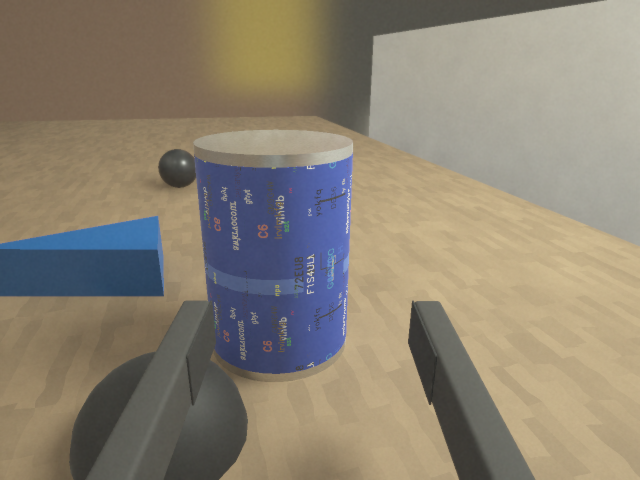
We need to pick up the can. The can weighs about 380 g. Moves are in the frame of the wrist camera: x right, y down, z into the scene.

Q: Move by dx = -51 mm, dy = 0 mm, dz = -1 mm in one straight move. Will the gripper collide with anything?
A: No

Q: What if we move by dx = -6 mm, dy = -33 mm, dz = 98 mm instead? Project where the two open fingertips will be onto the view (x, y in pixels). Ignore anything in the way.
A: (243, 235) and (365, 235)

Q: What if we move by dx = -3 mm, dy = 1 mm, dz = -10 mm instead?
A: (197, 331) and (405, 331)

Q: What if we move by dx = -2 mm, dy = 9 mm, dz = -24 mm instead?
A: (189, 364) and (418, 364)

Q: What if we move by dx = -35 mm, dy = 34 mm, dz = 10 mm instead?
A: (131, 404) and (315, 404)
